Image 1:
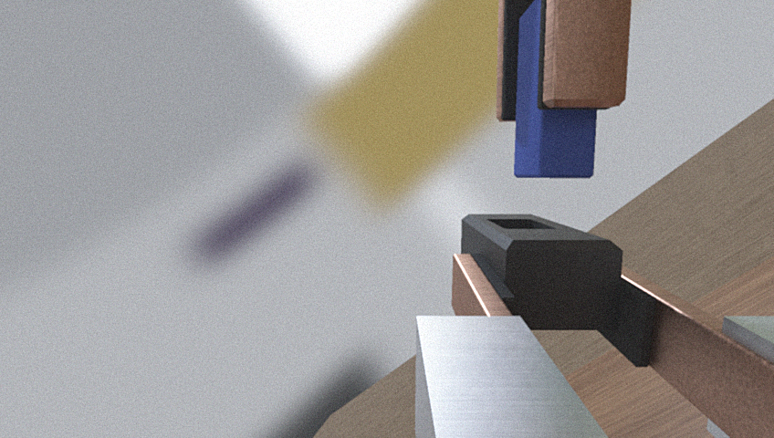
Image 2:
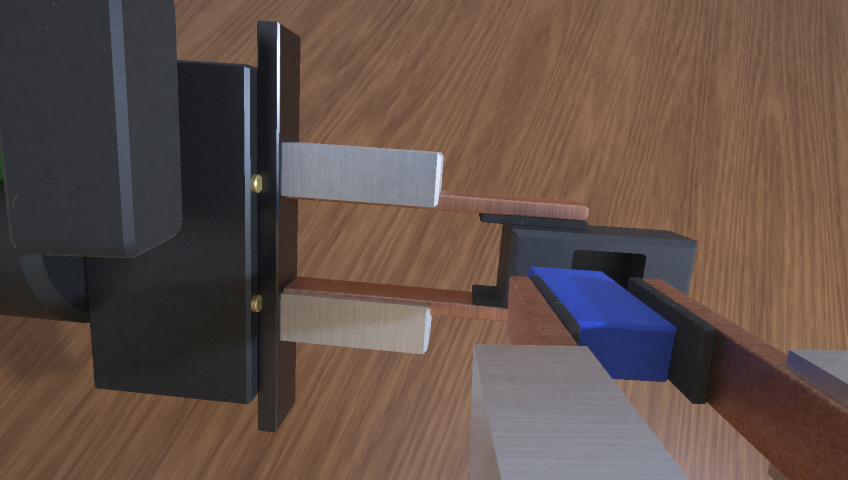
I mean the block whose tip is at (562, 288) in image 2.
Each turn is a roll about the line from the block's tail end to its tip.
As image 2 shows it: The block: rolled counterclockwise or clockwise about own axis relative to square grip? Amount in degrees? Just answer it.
Clockwise, 4°
